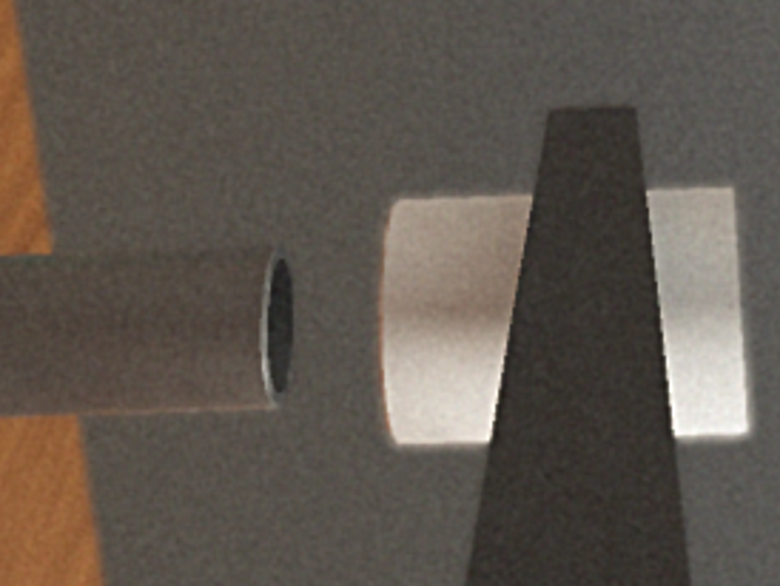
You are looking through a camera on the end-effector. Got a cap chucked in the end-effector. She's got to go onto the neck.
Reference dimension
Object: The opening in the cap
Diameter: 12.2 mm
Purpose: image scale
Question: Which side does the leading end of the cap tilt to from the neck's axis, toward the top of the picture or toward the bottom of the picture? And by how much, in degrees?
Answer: 0 deg
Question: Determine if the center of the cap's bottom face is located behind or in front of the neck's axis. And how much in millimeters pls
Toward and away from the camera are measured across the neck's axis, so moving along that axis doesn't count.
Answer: 1 mm behind
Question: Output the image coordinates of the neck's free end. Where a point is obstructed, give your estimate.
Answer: (280, 325)
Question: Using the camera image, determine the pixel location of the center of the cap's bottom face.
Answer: (396, 319)
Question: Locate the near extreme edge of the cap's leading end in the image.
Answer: (377, 320)
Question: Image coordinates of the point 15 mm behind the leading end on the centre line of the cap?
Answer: (618, 311)
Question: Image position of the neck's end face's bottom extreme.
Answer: (279, 408)
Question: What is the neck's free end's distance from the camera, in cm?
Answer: 14.5 cm
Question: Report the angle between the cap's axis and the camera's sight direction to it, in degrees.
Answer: 81
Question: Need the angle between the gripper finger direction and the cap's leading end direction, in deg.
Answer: 90
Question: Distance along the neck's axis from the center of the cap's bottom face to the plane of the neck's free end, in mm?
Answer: 8 mm
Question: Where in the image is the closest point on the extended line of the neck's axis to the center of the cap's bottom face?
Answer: (394, 321)
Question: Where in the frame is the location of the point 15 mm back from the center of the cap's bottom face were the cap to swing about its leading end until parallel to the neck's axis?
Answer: (618, 311)
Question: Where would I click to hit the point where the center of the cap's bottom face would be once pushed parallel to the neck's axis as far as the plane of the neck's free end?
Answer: (283, 324)
